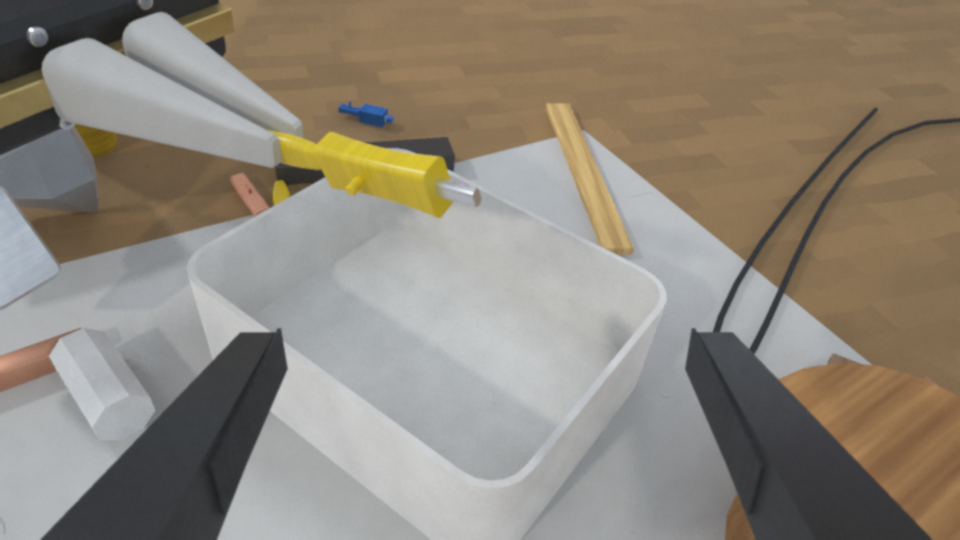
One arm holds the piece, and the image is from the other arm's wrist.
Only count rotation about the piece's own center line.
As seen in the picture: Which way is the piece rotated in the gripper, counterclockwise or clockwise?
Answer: Counterclockwise
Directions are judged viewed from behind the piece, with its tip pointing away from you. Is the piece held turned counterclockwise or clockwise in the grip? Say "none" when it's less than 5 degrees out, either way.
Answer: Clockwise
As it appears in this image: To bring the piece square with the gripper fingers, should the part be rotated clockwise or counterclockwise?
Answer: Clockwise
